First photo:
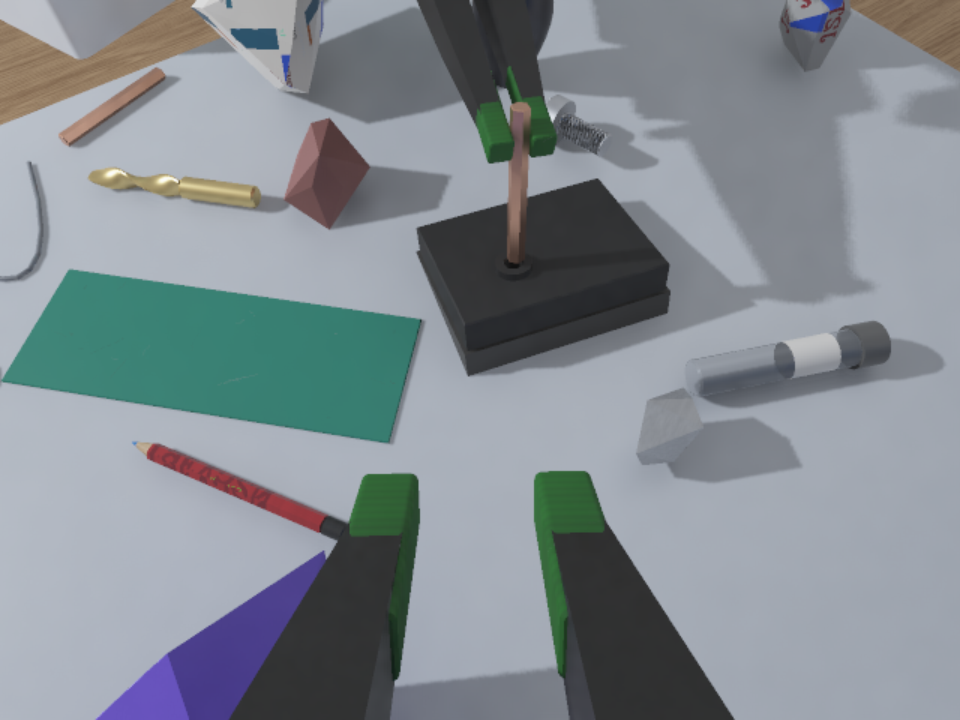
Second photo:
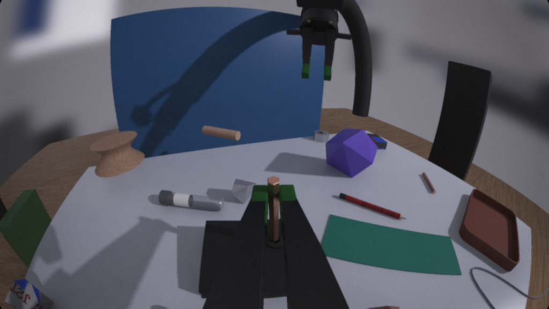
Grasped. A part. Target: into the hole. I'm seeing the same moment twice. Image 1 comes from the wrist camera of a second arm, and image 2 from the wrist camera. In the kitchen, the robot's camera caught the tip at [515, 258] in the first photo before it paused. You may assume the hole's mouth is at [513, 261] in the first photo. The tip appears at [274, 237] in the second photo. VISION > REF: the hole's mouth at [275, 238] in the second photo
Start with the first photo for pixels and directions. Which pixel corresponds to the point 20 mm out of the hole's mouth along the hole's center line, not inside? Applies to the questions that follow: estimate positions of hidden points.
[512, 222]
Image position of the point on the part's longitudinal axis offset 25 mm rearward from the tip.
[517, 206]
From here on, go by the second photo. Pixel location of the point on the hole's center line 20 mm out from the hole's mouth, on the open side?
[277, 225]
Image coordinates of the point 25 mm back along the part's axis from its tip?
[274, 220]
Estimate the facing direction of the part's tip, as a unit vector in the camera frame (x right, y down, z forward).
[0.01, 0.80, 0.60]
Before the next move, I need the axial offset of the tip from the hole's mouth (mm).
1.4
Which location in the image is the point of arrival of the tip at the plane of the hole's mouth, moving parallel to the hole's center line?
[274, 238]
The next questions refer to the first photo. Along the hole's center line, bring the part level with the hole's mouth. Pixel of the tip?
[515, 261]
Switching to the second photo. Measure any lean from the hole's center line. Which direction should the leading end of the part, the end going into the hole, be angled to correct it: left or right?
left
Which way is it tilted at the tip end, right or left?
right
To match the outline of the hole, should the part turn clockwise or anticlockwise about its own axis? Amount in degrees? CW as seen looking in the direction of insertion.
Unclear from this view: probably between 12 deg clockwise and 17 deg anticlockwise. A closer look or another angle would help.
